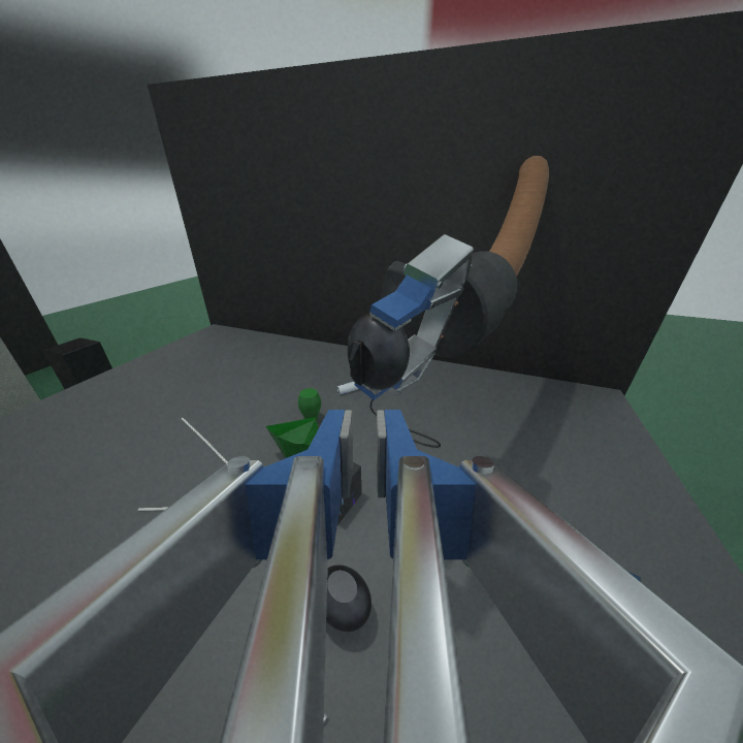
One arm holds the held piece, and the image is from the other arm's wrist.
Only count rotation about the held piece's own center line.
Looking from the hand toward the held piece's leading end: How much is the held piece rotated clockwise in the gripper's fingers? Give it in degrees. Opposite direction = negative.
15
